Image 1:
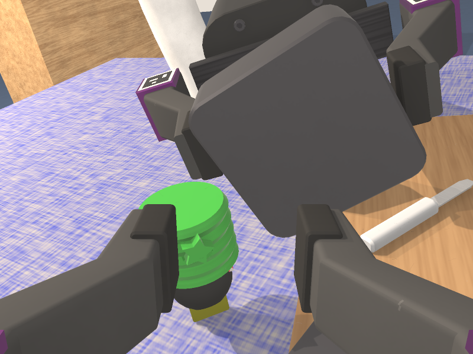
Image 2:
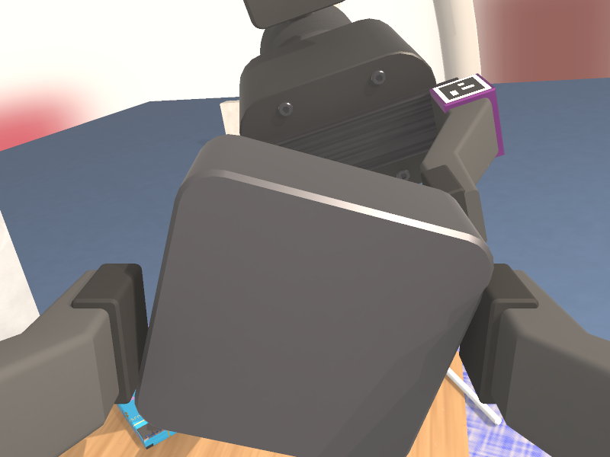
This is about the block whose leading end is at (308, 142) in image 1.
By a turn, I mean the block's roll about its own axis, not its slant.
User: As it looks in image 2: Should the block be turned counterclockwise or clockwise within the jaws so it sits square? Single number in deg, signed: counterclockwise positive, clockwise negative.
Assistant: +16
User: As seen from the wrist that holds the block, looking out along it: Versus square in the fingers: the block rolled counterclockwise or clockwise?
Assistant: clockwise
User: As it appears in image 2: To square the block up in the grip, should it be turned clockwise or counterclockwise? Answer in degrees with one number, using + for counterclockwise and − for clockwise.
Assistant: +16
